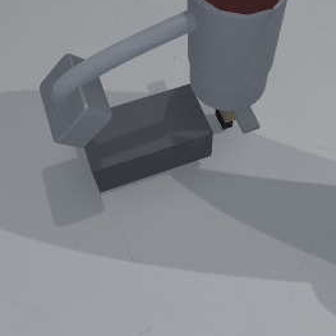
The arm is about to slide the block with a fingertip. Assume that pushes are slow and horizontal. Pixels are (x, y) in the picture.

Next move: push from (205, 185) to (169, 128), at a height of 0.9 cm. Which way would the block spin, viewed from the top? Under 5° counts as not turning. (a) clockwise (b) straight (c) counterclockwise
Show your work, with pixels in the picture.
In the picture, it goes mostly up.
The center of mass is at (145, 137). Projected to the push's height, it's at (146, 143).
The push's line passes right of the center of mass.
Pushing up, right of the center of mass, turns it counterclockwise.
Answer: c
